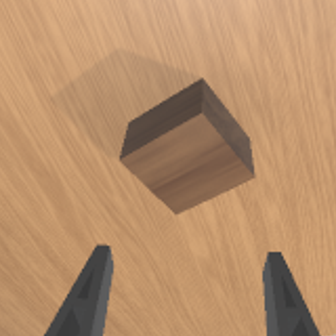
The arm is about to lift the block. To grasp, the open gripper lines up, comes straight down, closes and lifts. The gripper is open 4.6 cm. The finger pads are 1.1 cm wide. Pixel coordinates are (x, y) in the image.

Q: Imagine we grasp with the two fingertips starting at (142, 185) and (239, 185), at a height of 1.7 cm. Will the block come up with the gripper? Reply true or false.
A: false
